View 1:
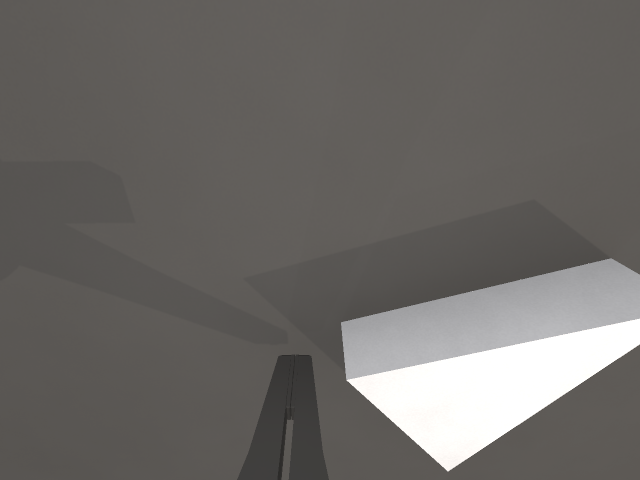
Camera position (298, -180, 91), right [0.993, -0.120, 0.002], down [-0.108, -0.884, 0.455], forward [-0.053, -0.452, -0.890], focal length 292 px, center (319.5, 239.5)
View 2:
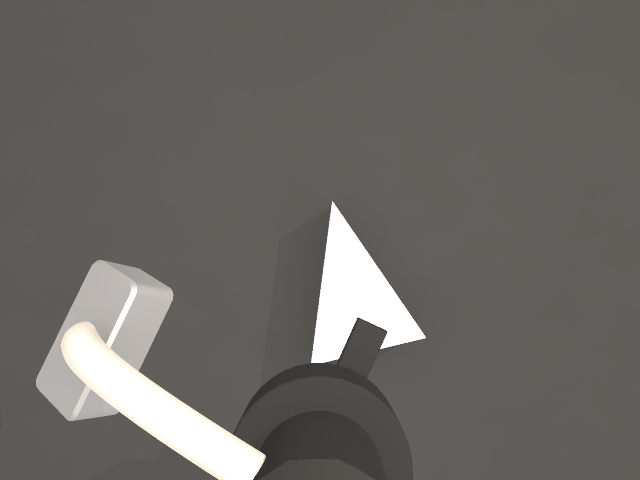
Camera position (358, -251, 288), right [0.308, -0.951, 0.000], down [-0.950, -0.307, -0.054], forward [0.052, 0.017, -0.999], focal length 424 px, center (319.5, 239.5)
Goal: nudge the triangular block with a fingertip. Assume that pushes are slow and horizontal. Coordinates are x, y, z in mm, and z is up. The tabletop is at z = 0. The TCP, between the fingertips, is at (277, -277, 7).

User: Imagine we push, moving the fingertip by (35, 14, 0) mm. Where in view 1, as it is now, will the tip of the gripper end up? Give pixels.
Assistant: (380, 326)

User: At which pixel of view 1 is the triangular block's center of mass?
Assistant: (466, 364)

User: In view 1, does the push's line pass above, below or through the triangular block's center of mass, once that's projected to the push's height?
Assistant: Above it

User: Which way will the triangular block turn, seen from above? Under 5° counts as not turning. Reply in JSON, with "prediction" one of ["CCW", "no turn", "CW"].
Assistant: {"prediction": "CW"}

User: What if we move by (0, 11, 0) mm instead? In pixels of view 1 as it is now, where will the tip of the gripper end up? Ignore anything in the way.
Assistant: (291, 340)

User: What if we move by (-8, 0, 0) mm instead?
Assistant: (276, 361)
